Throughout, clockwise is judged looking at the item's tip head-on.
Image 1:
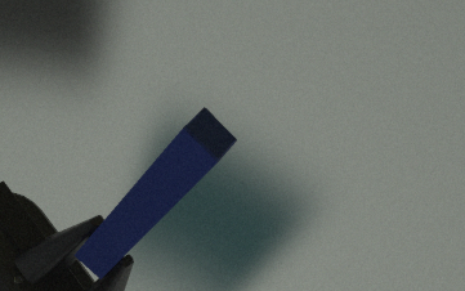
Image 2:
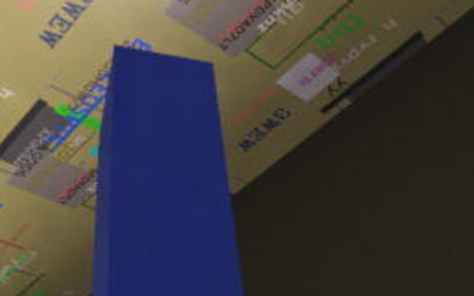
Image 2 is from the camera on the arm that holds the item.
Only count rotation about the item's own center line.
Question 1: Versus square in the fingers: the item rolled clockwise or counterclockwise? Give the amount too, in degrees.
counterclockwise, 13°
